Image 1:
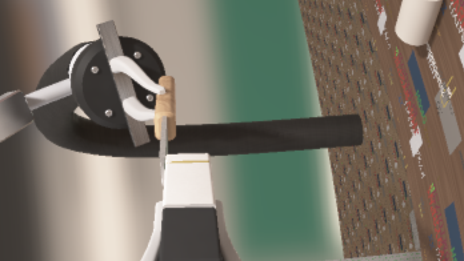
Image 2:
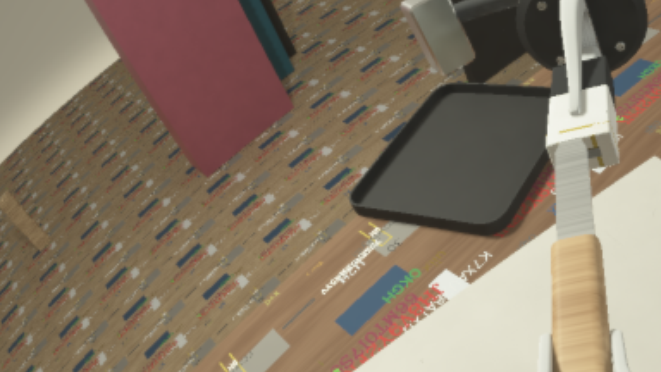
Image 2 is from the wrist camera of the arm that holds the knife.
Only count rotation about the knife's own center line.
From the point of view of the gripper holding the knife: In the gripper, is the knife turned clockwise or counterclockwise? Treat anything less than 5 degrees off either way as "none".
Counterclockwise
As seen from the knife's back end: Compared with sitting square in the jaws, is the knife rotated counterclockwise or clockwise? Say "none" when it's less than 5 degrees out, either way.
Counterclockwise
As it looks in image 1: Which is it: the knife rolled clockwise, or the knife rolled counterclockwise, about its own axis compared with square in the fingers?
Clockwise
